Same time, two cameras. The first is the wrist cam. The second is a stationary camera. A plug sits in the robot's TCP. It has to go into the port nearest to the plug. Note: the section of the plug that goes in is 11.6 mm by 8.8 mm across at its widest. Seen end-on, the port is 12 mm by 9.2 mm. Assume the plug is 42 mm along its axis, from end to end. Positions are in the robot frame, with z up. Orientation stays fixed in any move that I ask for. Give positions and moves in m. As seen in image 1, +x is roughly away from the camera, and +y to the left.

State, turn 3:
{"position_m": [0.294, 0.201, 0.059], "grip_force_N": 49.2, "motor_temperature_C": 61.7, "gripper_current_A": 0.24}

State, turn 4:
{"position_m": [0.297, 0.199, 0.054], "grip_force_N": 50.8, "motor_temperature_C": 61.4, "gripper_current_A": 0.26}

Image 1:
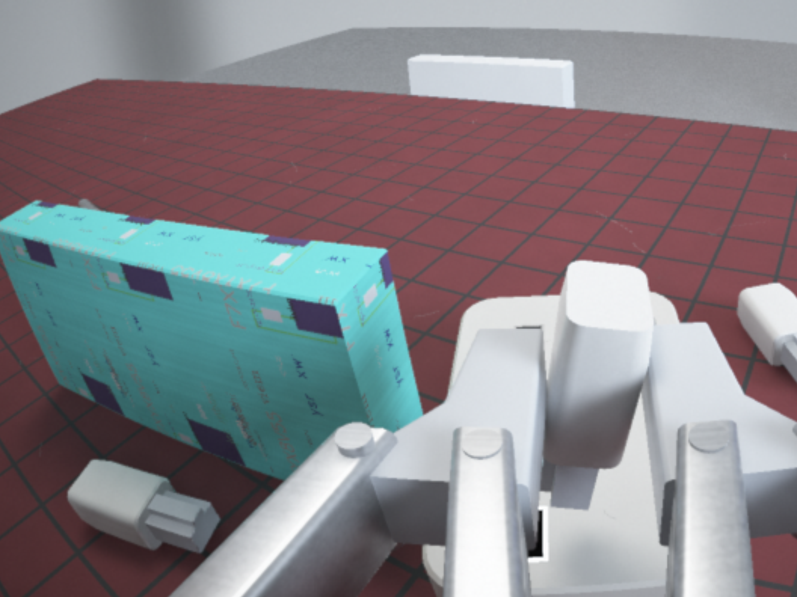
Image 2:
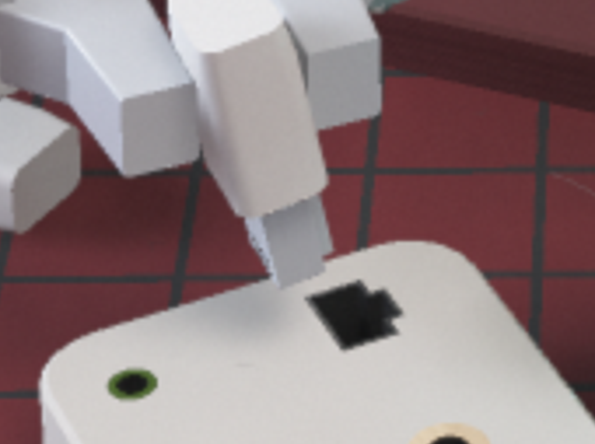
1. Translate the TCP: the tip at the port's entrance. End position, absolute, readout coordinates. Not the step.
[0.296, 0.208, 0.040]
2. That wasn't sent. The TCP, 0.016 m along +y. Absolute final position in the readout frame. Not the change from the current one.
[0.297, 0.215, 0.054]
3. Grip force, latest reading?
50.8 N
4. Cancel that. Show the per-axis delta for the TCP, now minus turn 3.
[0.003, -0.002, -0.005]
